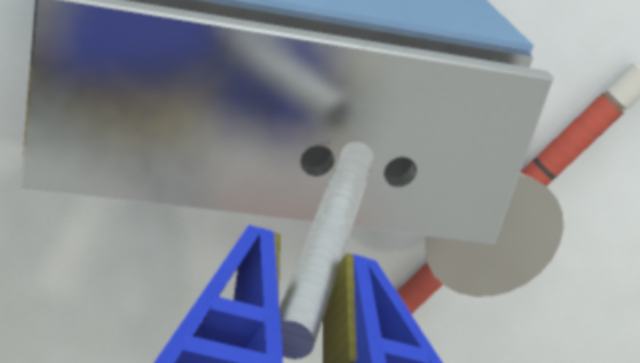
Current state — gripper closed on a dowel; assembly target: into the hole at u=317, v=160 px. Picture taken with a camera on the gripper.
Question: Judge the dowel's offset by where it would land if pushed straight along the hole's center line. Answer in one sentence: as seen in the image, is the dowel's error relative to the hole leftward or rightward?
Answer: Its error is rightward.

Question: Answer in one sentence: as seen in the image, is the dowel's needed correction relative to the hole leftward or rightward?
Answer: Its needed correction is leftward.

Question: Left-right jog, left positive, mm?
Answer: 6.2 mm

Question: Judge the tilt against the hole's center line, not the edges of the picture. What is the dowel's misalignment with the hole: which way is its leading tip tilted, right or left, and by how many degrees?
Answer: Right, 18 degrees

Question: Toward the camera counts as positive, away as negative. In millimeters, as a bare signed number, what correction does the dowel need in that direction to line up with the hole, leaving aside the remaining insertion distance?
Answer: -2.4

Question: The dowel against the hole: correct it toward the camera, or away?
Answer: away

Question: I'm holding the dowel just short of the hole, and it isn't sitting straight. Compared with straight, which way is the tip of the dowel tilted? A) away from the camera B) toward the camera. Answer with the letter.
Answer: A
